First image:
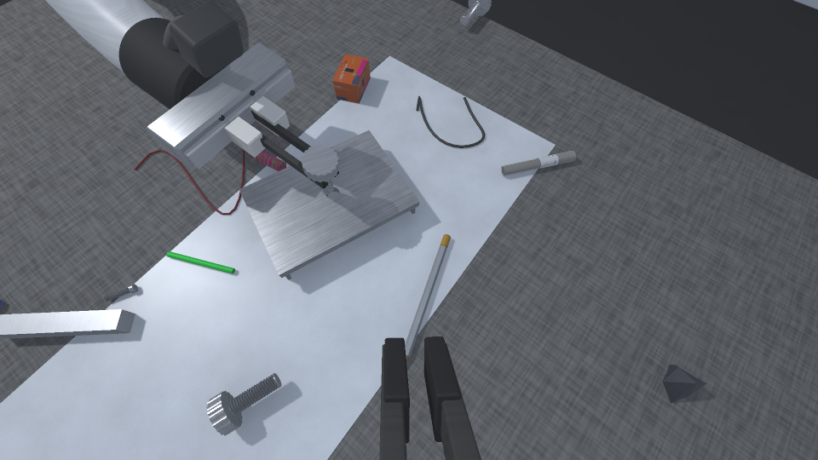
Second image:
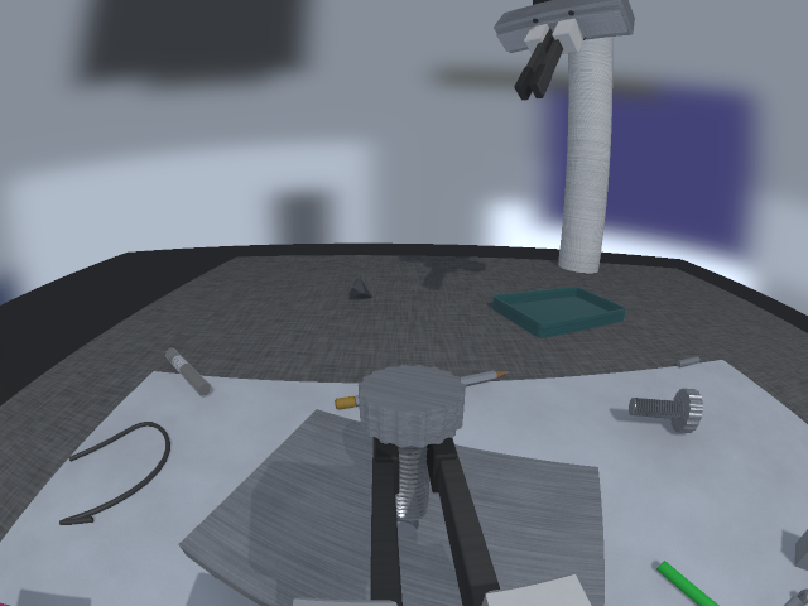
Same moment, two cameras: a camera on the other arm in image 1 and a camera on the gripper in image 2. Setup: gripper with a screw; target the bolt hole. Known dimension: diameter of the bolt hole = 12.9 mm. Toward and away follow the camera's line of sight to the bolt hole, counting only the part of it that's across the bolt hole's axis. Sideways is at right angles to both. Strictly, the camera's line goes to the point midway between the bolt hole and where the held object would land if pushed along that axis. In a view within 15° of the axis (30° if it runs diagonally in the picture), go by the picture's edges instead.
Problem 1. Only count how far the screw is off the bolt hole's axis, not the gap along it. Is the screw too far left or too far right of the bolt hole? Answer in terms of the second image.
right
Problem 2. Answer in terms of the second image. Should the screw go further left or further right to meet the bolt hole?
left
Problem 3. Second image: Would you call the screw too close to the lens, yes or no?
Yes
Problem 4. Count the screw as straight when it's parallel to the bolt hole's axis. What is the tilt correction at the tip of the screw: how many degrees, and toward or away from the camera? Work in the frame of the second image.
6.3° away from the camera
